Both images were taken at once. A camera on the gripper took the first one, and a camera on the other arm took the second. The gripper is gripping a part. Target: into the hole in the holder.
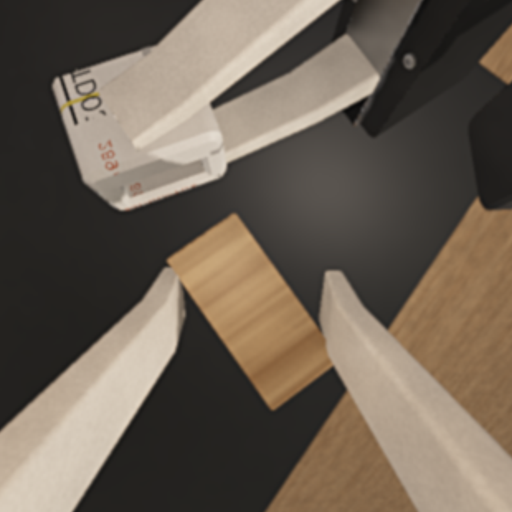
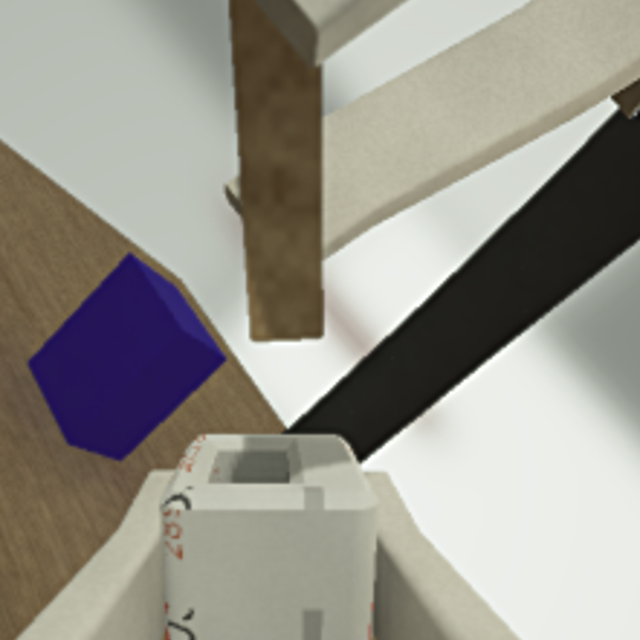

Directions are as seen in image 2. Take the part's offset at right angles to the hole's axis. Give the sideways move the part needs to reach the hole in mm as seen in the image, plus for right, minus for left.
-5.1 mm
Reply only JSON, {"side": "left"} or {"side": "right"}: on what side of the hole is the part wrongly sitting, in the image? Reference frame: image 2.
{"side": "right"}
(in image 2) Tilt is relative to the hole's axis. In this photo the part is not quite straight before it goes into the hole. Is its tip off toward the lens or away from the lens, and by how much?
Away from the lens, 15°
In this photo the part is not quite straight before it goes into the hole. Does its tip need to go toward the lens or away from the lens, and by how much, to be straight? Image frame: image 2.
Toward the lens, 15°
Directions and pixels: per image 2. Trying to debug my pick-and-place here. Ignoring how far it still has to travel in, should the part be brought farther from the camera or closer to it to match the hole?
Farther
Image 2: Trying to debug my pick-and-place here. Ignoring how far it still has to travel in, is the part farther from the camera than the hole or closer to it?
Closer
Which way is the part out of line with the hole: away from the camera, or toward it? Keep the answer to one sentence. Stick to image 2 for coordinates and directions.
It is out of line toward the camera.
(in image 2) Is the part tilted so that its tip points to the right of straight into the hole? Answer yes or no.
yes
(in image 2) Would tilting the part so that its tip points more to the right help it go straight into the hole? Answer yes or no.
no
